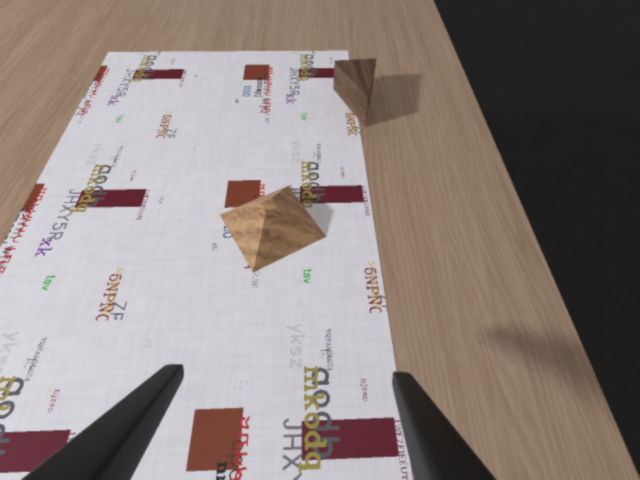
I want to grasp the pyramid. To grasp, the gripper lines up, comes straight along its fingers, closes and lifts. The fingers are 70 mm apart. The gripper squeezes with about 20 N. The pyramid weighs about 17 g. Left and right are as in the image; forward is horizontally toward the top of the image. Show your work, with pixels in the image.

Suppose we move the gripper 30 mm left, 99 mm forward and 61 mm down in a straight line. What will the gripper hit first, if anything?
Path of the gripper's tip: (287, 374) to (253, 238)
Height above the table: 85 mm to 24 mm
Nothing is in the way.
Answer: Nothing
